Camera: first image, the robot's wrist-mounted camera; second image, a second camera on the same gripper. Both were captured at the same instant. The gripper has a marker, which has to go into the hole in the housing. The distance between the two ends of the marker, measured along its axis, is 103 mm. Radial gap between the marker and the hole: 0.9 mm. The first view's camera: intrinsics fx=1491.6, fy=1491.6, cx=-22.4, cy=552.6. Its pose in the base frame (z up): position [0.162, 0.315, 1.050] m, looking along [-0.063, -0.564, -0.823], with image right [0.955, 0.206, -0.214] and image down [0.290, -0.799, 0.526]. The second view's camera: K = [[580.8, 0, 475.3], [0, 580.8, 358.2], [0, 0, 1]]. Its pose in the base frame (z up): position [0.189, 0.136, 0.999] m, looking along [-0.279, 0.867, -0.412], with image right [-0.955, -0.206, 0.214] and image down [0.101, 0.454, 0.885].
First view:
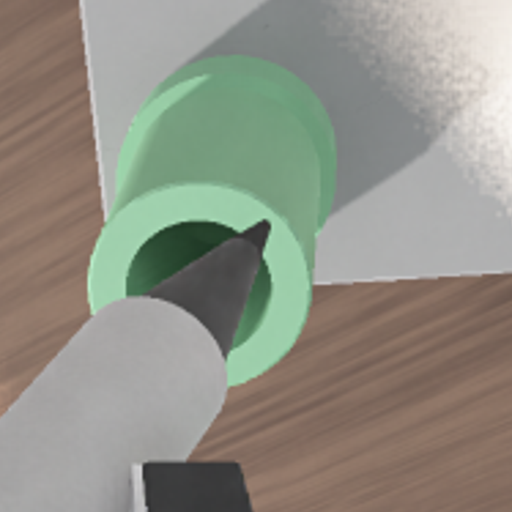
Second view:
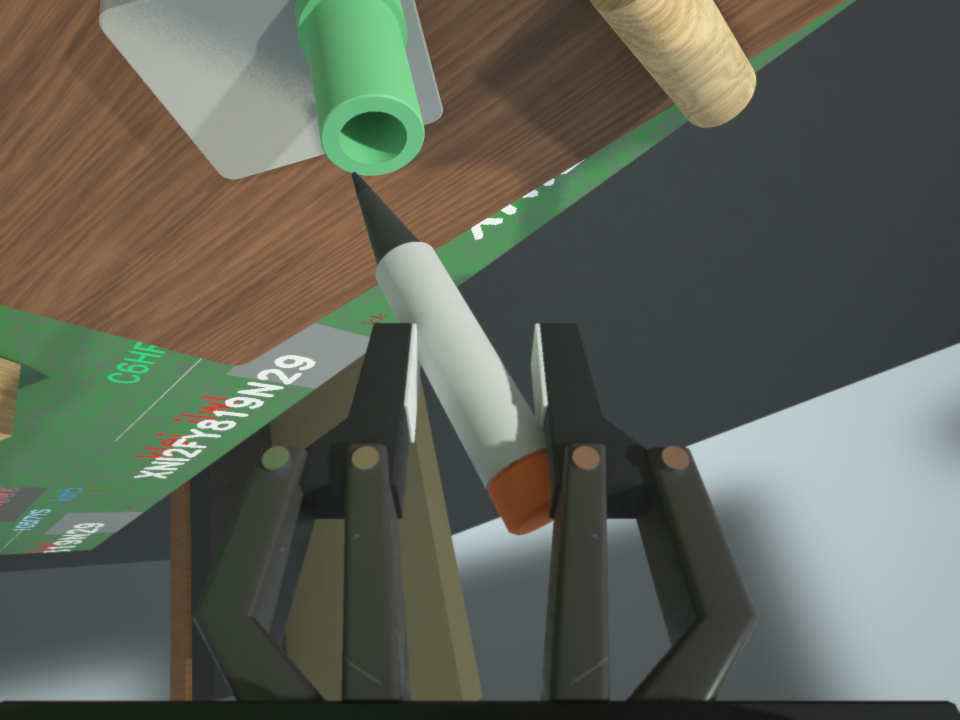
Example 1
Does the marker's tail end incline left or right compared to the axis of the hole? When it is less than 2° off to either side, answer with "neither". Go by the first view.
Left
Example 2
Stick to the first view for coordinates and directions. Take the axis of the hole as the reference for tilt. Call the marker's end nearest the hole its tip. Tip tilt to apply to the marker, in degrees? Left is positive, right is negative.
+13.8°
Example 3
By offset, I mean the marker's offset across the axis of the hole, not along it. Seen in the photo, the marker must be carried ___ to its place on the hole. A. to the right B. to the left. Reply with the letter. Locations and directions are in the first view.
B
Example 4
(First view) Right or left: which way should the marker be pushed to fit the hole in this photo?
It should be pushed to the left.
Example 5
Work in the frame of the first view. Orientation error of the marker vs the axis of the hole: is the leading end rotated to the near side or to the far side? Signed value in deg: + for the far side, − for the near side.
-6.5
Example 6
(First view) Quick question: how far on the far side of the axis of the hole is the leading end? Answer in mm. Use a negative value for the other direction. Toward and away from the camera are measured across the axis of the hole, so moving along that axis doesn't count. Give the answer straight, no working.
-10
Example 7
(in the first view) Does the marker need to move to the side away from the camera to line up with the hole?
Yes
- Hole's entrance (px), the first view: x=198, y=290
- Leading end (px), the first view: x=264, y=225
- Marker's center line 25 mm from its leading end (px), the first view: x=188, y=322
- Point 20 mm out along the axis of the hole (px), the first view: x=180, y=360
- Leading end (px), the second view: x=354, y=174
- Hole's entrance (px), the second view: x=373, y=139
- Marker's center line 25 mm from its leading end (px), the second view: x=389, y=237
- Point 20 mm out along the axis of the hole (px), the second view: x=385, y=199
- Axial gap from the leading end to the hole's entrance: 2 mm
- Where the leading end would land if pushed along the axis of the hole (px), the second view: x=353, y=169
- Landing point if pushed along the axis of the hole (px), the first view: x=265, y=220
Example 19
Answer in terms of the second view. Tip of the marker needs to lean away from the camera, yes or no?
No
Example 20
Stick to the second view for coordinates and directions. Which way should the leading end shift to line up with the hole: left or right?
Right
